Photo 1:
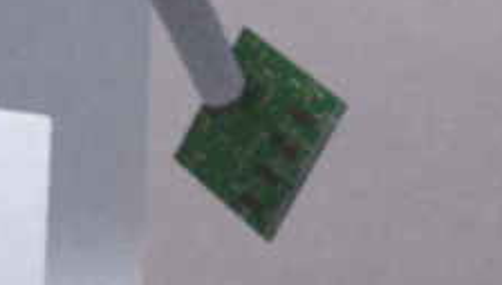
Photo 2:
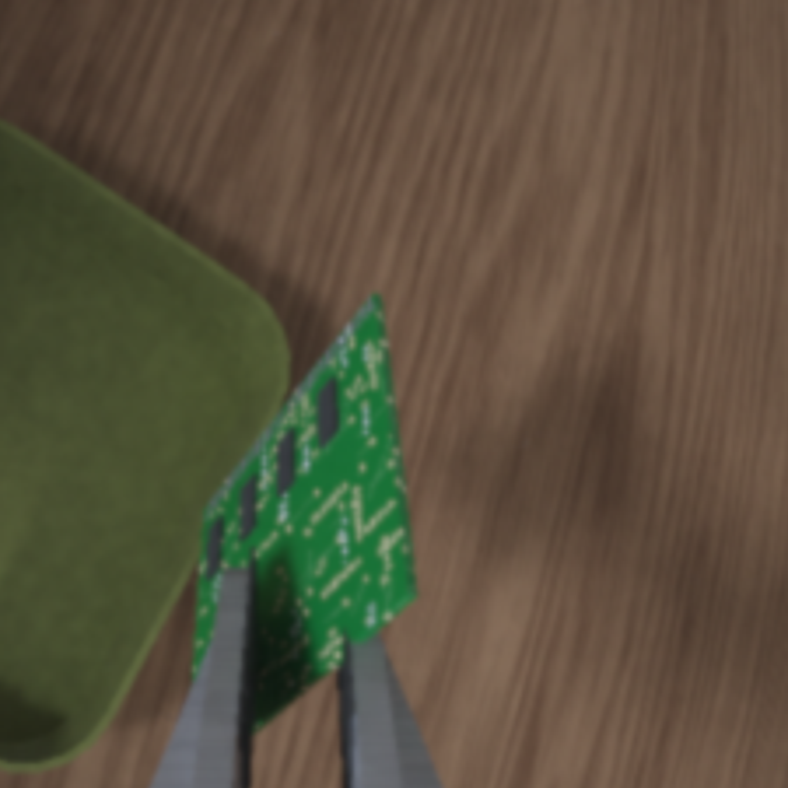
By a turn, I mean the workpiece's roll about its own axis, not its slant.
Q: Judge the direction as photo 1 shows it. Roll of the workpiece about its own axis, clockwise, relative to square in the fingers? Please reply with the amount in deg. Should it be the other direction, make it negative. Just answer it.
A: -30
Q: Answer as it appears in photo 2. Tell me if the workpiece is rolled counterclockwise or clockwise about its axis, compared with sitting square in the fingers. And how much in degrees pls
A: 30° clockwise
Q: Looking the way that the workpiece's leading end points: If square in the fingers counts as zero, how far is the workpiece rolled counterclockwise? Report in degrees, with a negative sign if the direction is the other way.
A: -30
